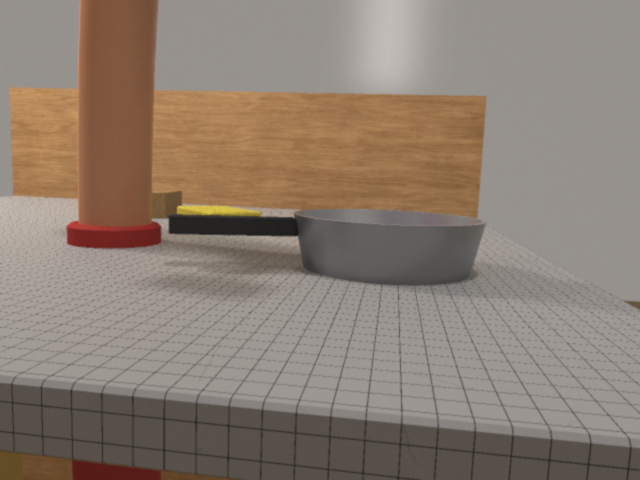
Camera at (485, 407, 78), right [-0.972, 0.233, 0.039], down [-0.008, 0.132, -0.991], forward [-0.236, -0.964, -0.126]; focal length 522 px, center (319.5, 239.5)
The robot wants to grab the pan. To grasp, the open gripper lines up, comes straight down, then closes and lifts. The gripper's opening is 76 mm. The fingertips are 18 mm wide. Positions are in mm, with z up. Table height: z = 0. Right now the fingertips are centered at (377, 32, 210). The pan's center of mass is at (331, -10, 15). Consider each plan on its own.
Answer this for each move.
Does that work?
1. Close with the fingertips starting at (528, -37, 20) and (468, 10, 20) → No
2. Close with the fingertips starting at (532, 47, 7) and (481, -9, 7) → No
